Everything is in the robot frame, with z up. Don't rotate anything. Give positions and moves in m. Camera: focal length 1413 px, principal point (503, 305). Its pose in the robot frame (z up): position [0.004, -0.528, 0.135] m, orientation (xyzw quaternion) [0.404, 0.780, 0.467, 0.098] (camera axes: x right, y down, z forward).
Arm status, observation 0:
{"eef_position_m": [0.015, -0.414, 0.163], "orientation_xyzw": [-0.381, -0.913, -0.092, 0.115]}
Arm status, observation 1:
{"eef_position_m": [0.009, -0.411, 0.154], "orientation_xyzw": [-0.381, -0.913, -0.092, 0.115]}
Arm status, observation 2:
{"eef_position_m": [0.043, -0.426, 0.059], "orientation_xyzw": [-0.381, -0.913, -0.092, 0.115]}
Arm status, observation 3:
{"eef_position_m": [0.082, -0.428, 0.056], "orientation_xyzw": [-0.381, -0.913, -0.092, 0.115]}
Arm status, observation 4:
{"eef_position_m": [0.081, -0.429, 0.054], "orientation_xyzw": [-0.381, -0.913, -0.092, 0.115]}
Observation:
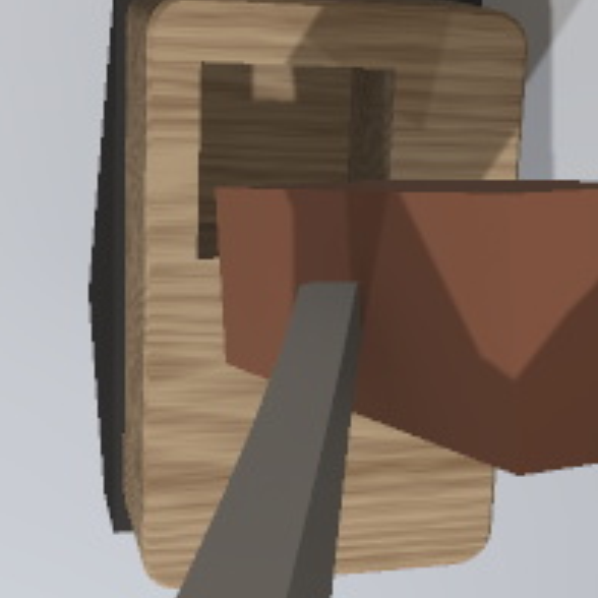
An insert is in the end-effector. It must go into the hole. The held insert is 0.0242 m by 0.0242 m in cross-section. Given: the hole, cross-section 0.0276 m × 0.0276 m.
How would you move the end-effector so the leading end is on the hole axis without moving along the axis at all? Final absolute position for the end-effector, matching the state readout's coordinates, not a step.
[0.071, -0.434, 0.045]
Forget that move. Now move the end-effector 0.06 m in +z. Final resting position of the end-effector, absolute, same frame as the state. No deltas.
[0.081, -0.429, 0.114]
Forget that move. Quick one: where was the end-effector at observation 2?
[0.043, -0.426, 0.059]
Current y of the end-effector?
-0.429 m
